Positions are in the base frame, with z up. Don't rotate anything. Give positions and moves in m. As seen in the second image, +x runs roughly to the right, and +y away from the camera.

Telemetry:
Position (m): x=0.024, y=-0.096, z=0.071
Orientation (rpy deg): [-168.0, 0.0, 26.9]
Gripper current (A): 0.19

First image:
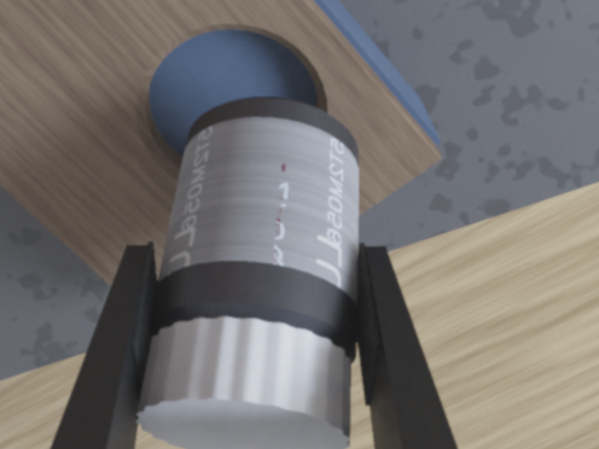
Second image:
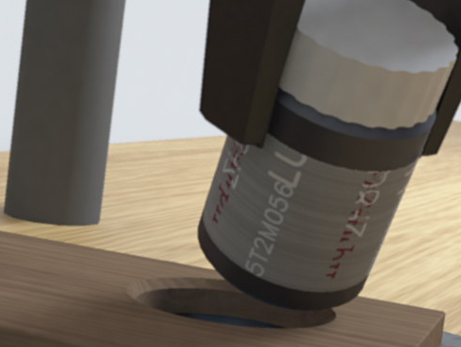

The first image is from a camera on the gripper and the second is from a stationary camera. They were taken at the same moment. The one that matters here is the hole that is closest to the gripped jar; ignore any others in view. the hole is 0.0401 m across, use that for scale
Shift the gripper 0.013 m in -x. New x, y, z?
x=0.011, y=-0.096, z=0.071
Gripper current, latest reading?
0.19 A
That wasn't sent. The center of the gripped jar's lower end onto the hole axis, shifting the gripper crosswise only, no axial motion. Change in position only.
x=-0.009, y=-0.002, z=0.000
